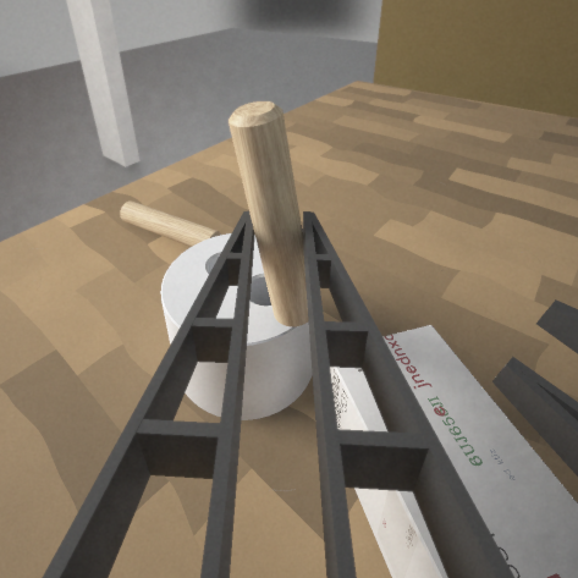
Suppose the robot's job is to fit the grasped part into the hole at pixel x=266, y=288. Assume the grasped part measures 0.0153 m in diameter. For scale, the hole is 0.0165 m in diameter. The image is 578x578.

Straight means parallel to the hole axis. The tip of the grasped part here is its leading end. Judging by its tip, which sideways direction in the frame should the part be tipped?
Left

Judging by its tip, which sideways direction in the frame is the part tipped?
Right

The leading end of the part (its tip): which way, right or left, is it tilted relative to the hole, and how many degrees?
Right, 9°

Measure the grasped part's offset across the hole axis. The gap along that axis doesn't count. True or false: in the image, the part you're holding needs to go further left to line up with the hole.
True

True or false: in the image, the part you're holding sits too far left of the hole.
False

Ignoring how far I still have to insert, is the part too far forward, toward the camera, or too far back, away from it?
It's too far forward.
